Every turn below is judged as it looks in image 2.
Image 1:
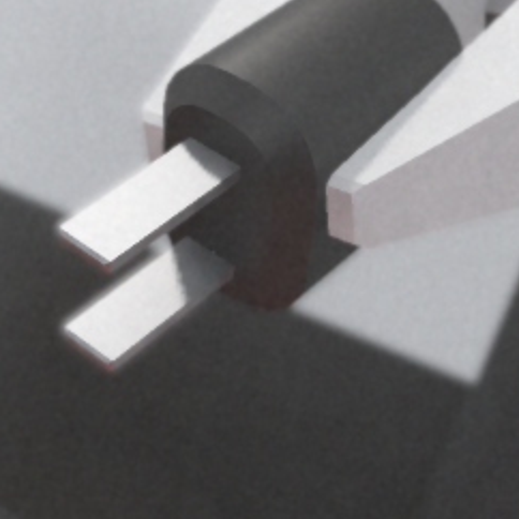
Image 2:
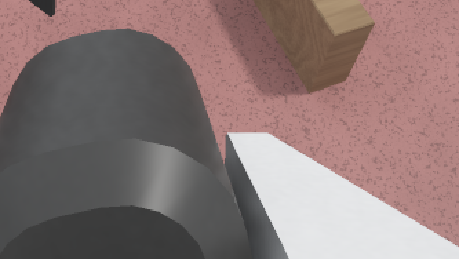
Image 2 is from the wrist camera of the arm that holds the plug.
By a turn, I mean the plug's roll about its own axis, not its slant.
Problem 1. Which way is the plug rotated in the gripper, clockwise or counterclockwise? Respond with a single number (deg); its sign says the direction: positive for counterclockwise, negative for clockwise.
+13
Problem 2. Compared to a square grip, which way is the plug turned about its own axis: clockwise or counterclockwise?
Counterclockwise
